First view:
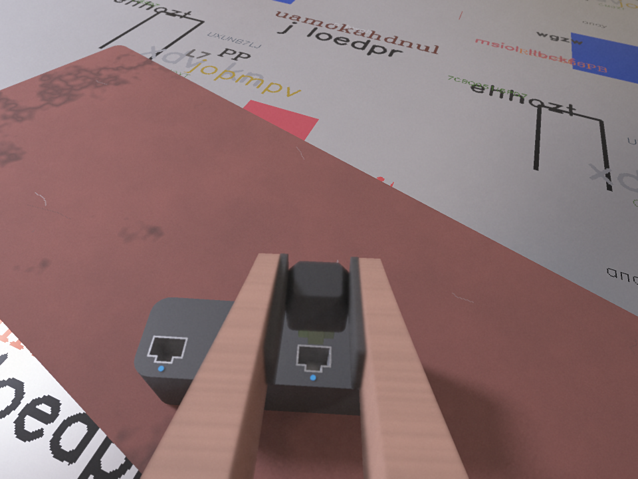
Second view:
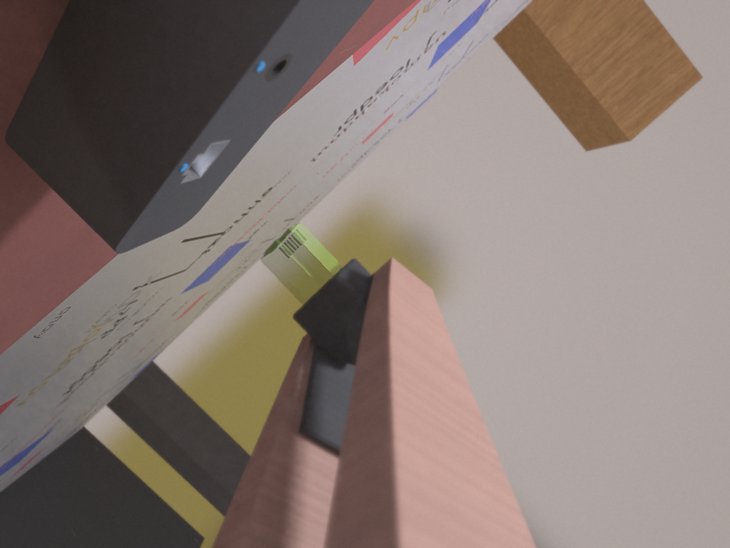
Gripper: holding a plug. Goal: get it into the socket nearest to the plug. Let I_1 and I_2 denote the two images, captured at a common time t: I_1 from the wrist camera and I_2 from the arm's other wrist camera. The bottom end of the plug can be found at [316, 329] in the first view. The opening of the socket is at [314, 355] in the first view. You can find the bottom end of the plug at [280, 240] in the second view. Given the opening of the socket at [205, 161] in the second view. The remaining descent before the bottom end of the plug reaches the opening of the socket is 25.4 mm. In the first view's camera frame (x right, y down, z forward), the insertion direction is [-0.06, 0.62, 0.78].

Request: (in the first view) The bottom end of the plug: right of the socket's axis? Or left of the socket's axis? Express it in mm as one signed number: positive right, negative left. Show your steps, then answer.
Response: Tip at [316, 329], socket at [314, 355]
Gap along the axis ≈ 25.4 mm
Pushed straight in, it lands at [312, 358]
Its miss has a component of 0.9 px left
Scale that way ≈ 2.57 px/mm
Offset = 0.9 / 2.57 = 0.4 mm
So: -0.4
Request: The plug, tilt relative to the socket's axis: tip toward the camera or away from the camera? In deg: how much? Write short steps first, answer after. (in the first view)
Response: Tip at [316, 329]
30 mm back along its center line: [318, 286]
If it were straight, that would be at [322, 280]
The difference has a component of 5.7 px toward the camera
At about 3.06 px/mm, that's 5.7 / 3.06 = 1.9 mm
Its back end leans asin(1.9 / 30) = 4° that way, so its tip points away from the camera
So: away, 4°
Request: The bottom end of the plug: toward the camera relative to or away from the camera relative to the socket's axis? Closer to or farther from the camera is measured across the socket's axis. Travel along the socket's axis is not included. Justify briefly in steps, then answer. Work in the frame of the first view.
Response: The first view: tip at [316, 329], socket at [314, 355]
The second view: tip at [280, 240], socket at [205, 161]
Let g be the gap along the axis, d the offset away from the first view's camera, and s the offset to the right in the first view
s ≈ -0.4 mm
In the first view it looks 8.8 mm out along the axis: 0.38 g + 0.92 d = 8.8
In the second view it looks 24.0 mm out along the axis: 0.96 g + 0.26 d + 0.13 s = 24.0
Solving: g = 25.3 mm, d = -0.9 mm
So: toward
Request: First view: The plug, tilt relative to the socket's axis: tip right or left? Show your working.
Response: Tip at [316, 329]
30 mm back along its center line: [318, 286]
If it were straight, that would be at [322, 280]
The difference has a component of 3.4 px left
At about 3.6 px/mm, that's 3.4 / 3.6 = 0.9 mm
Its back end leans asin(0.9 / 30) = 2° that way, so its tip points right
So: right
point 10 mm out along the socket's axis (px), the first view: [315, 345]
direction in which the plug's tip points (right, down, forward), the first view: [-0.02, 0.58, 0.81]
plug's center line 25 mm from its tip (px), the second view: [351, 315]
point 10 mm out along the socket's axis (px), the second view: [235, 193]
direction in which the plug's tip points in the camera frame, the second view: [-0.69, -0.73, -0.04]
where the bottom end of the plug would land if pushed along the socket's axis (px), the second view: [204, 160]
